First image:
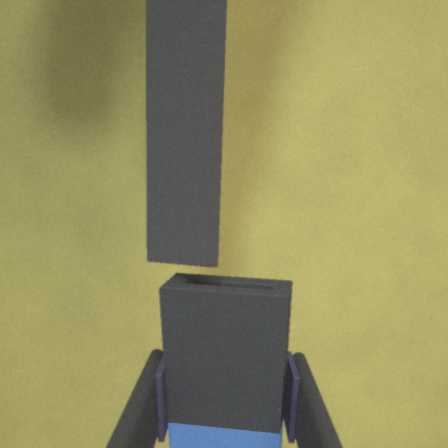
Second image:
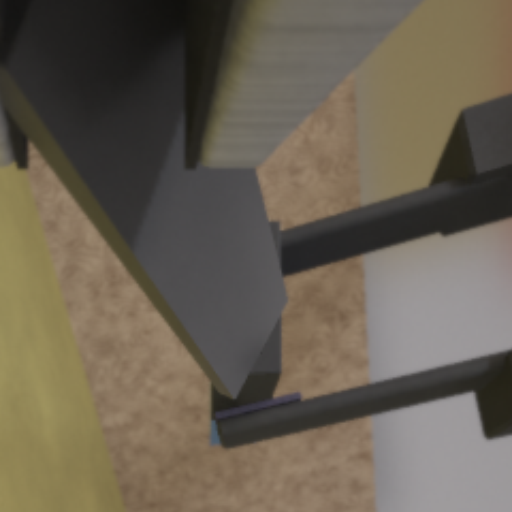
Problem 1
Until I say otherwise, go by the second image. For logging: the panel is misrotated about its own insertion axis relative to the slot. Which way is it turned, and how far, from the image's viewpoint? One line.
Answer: clockwise 30 degrees

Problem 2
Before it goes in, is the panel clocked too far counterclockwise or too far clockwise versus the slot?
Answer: clockwise

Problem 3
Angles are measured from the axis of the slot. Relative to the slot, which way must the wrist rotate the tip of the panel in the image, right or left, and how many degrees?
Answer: Left, 12 degrees

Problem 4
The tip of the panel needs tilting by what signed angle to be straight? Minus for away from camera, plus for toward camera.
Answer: +2°

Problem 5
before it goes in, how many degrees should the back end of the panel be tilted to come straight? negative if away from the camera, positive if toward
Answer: -2°

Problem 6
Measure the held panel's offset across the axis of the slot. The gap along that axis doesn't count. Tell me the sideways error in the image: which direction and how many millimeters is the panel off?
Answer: Right, 2.8 mm

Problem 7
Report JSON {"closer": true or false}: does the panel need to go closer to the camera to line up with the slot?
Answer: {"closer": false}
